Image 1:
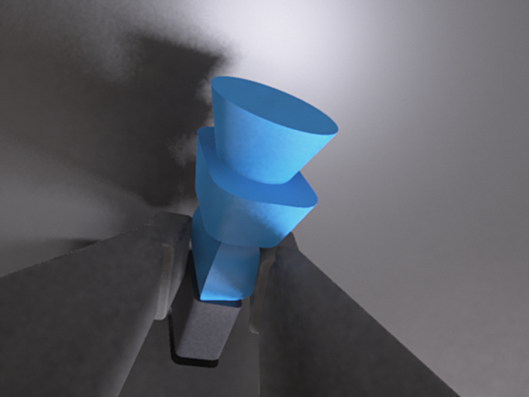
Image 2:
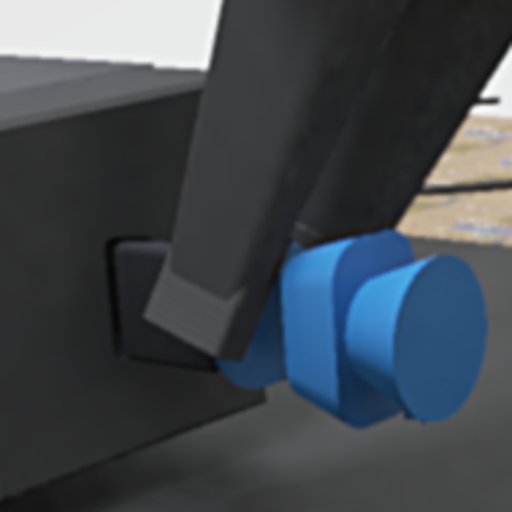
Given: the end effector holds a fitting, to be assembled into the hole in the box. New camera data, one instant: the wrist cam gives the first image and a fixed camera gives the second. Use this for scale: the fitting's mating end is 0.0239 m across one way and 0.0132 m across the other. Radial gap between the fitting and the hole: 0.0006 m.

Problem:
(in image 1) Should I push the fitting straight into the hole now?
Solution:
Yes. It's lined up and straight, so guide it straight in.

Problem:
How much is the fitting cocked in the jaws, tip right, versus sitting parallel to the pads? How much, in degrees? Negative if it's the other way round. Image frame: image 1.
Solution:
-9

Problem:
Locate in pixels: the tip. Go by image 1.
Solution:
(193, 328)

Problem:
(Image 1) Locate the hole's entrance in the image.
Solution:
(191, 332)

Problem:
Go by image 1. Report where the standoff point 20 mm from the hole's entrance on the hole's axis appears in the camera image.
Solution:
(207, 288)

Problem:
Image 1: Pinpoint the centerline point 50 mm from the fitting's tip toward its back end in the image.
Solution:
(240, 199)

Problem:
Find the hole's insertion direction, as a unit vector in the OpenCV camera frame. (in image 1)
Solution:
[-0.33, 0.82, 0.46]

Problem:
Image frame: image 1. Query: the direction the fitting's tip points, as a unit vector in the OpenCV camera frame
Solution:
[-0.33, 0.82, 0.46]

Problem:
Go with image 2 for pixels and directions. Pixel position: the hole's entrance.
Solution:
(133, 294)

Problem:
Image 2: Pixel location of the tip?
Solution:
(140, 296)

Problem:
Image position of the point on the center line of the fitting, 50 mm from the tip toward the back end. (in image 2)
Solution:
(332, 323)

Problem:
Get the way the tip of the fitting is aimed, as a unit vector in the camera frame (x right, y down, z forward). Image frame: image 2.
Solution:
[-0.80, -0.19, 0.57]

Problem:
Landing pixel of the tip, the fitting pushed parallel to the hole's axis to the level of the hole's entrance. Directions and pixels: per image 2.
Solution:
(133, 295)

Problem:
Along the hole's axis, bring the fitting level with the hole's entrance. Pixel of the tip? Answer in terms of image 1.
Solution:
(191, 332)
